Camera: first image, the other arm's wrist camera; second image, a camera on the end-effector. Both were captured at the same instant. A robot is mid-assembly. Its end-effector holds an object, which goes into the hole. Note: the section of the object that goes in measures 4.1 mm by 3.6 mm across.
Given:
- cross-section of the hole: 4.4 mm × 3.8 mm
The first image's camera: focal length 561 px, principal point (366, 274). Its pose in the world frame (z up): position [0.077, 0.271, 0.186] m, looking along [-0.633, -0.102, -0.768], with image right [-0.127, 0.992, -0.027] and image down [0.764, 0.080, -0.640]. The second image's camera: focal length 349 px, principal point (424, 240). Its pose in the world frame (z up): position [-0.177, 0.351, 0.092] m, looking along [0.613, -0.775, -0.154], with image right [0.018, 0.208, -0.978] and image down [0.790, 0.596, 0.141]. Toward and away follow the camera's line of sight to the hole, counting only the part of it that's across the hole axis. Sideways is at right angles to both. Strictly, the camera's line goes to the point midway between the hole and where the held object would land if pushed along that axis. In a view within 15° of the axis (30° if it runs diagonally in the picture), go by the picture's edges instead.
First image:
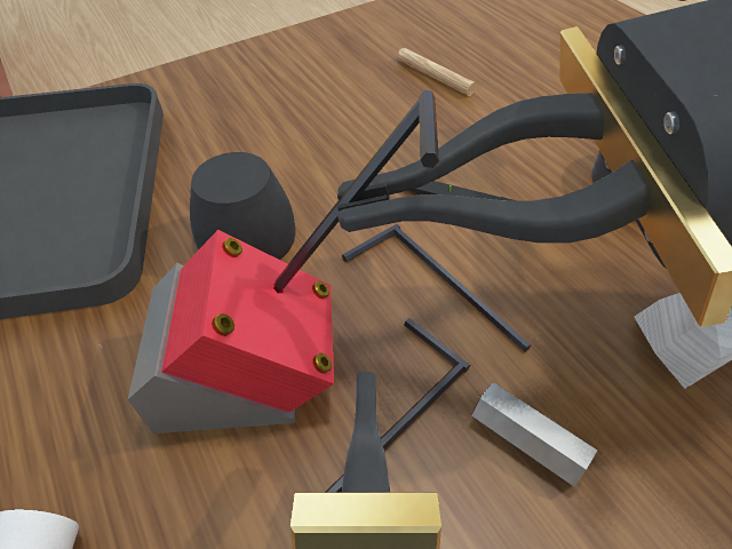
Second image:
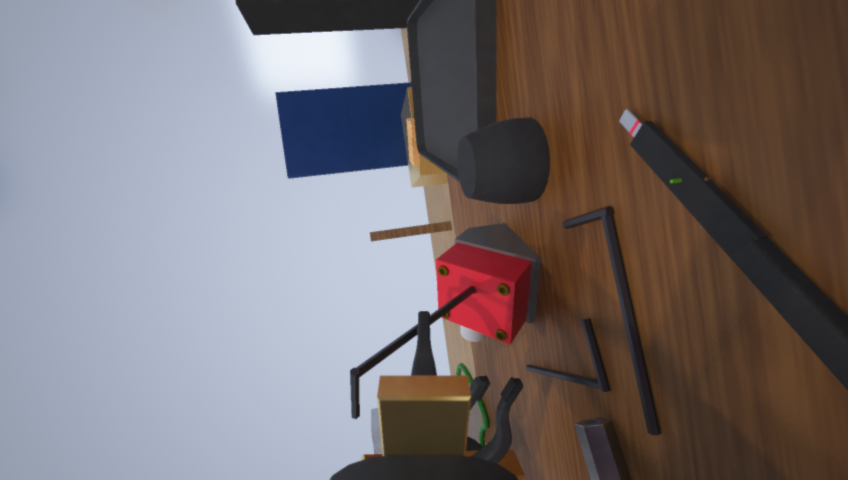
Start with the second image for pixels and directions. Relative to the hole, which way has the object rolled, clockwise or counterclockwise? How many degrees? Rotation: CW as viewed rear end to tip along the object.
Hard to tell from this view: probably between 39° clockwise and 6° clockwise. A closer look or another angle would help.

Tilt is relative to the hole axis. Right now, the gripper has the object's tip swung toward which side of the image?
Right

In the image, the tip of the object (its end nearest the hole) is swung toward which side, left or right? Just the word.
right
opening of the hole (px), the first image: (278, 288)
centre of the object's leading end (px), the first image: (279, 285)
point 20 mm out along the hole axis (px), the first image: (315, 257)
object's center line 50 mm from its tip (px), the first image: (359, 184)
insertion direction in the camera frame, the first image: [-0.67, 0.51, 0.54]
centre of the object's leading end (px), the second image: (473, 288)
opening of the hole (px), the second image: (473, 290)
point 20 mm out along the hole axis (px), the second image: (455, 309)
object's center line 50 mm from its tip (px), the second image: (409, 335)
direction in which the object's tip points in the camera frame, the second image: [0.68, -0.34, 0.65]
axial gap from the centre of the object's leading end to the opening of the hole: 0.4 mm
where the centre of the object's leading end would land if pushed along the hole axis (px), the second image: (473, 288)
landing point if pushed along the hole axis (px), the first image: (278, 285)

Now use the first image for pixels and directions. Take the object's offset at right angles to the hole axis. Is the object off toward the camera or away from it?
away

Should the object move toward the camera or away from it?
toward

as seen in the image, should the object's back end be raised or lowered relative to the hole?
it should be lowered.
